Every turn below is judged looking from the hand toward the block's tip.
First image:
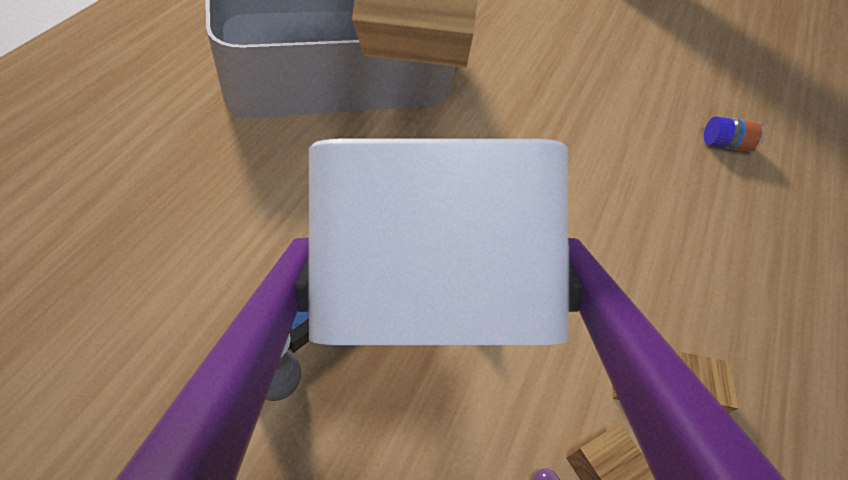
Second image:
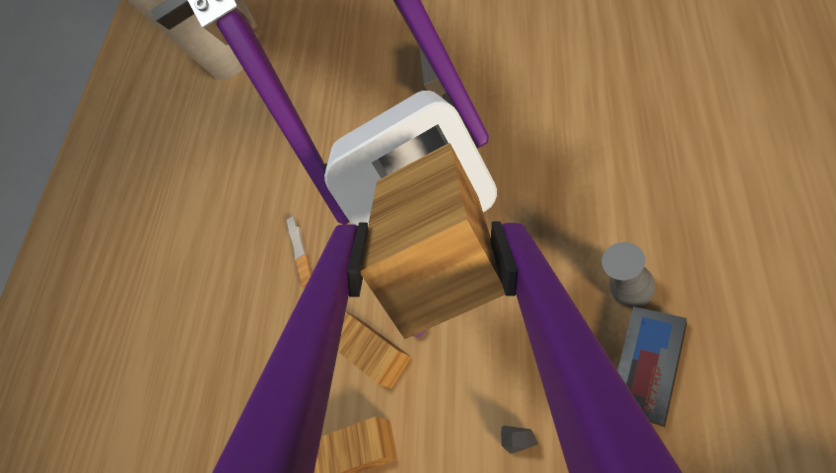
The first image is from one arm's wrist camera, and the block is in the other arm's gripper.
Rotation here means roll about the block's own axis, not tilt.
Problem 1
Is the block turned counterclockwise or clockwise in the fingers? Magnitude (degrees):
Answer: 28° counterclockwise
